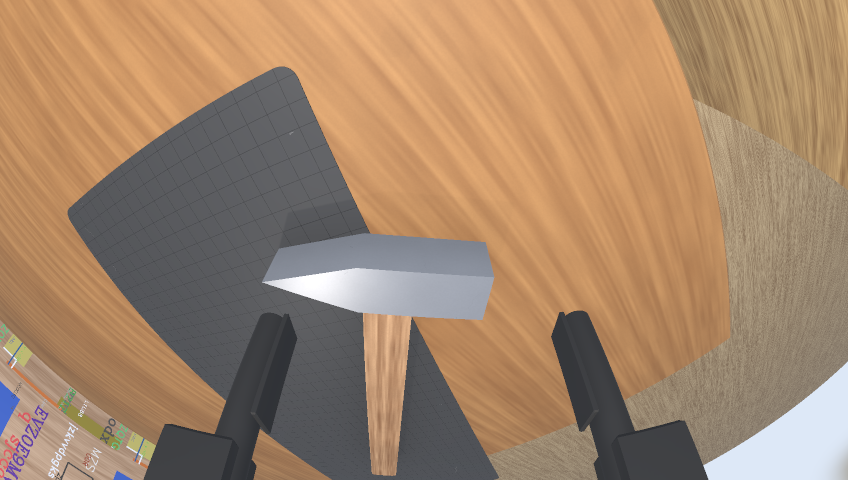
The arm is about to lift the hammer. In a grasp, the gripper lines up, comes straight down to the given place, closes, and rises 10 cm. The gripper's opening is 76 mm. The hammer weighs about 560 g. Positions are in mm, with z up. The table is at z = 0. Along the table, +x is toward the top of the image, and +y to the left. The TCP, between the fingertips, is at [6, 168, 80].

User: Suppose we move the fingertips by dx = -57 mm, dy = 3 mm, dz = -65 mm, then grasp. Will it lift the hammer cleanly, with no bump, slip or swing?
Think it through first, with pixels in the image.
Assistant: Open fingertips: [345, 308] and [491, 307]
Their height above the table: 15 mm
Way in: clear.
The fingers overlap it by 12 mm from their tips.
Width at the pads: 59 mm
Once gripped, the pads press on it about 5° from head-on.
Weight: about 560 g
Center of mass: [394, 302], 13 mm horizontally from the middle of where it's gripped
The pads can hold that.
Answer: Yes

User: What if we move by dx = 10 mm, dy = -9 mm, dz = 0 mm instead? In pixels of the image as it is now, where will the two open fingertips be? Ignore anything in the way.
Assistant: [314, 303] and [590, 298]

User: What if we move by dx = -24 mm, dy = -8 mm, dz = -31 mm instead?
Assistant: [346, 310] and [538, 308]

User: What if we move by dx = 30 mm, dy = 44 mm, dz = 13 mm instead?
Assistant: [113, 270] and [394, 278]

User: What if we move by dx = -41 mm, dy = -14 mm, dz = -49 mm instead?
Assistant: [370, 310] and [534, 307]

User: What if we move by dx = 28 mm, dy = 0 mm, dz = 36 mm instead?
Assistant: [207, 366] and [642, 362]

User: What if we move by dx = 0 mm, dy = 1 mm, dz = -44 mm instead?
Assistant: [320, 241] and [519, 239]

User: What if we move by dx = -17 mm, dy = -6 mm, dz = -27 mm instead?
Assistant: [338, 303] and [541, 301]

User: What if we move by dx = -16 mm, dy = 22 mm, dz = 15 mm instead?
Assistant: [232, 391] and [481, 403]
